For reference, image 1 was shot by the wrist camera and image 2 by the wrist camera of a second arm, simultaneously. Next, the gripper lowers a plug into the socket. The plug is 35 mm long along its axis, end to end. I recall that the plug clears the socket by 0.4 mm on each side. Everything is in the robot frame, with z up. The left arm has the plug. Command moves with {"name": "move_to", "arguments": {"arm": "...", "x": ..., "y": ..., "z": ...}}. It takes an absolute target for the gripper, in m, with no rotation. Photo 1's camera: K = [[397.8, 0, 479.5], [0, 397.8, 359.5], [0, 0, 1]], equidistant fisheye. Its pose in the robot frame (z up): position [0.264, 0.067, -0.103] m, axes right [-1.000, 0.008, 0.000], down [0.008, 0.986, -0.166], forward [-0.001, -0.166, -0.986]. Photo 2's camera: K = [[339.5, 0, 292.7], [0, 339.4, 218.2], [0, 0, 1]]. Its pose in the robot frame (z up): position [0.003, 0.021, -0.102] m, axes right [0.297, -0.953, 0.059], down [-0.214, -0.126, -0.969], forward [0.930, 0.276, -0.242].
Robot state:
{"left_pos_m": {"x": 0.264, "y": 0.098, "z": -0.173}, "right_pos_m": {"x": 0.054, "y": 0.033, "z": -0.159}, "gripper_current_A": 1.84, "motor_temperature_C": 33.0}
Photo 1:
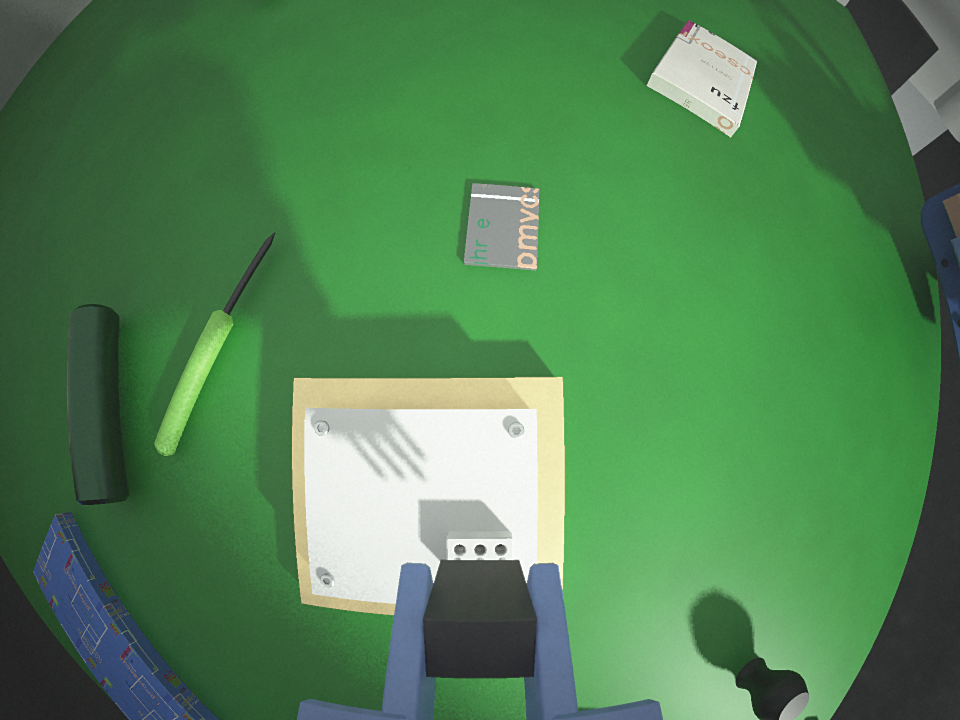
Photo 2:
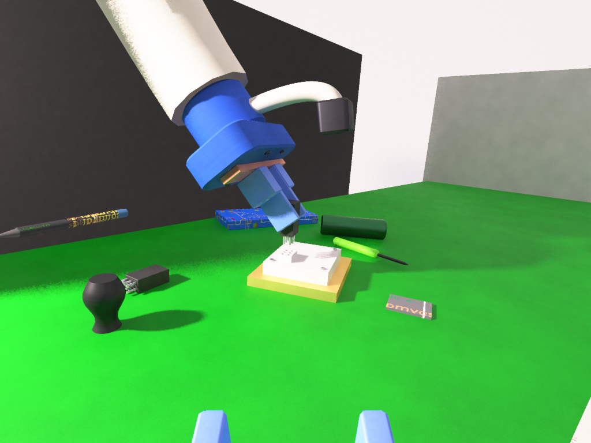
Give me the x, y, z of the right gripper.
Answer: {"x": 0.054, "y": 0.033, "z": -0.159}

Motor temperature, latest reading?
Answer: 33.0 C

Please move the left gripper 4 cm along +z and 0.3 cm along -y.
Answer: {"name": "move_to", "arguments": {"arm": "left", "x": 0.264, "y": 0.095, "z": -0.133}}
